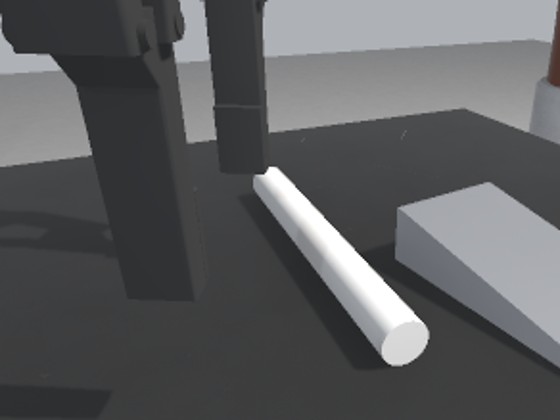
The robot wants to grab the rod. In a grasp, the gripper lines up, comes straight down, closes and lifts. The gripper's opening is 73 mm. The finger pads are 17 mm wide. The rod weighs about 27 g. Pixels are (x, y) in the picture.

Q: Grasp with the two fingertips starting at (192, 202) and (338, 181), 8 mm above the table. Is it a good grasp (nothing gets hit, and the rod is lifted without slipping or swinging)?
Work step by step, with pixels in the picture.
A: Way in: clear.
The fingers overlap it by 8 mm from their tips.
Width at the pads: 16 mm
Once gripped, the pads press on it about 5° from head-on.
Weight: about 27 g
Center of mass: (319, 242), 61 mm horizontally from the middle of where it's gripped
The pads can hold that.
Answer: Yes
